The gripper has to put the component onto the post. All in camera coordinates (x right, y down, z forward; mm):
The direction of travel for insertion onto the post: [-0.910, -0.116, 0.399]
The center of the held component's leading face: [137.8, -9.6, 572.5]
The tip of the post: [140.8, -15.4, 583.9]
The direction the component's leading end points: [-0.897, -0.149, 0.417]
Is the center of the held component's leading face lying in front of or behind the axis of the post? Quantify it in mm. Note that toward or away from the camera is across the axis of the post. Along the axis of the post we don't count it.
in front, 11.7 mm

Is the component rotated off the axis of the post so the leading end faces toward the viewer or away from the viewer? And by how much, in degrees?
away, 1.3 degrees

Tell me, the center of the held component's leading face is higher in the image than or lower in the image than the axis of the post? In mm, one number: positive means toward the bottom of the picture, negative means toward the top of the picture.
5.6

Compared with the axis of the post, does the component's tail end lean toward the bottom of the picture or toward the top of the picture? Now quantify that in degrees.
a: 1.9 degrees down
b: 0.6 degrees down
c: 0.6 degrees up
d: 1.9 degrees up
a
